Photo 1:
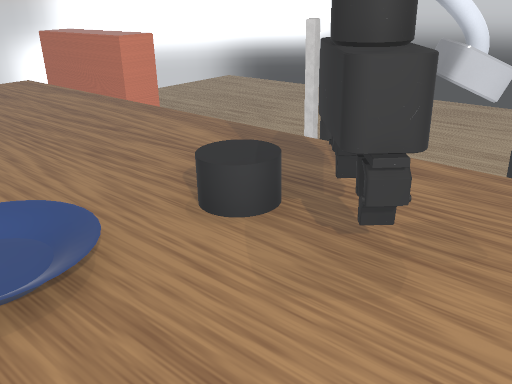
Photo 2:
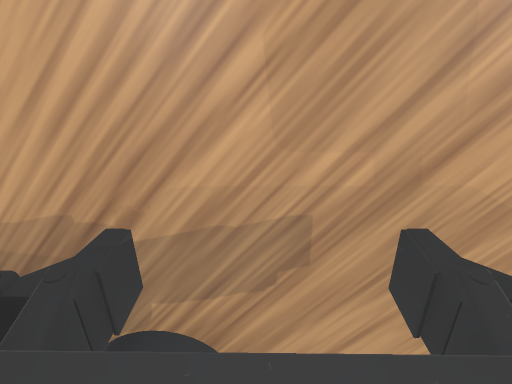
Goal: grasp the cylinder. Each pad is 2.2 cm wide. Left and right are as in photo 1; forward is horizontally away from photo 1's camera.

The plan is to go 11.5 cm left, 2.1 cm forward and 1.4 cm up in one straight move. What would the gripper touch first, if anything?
The cylinder
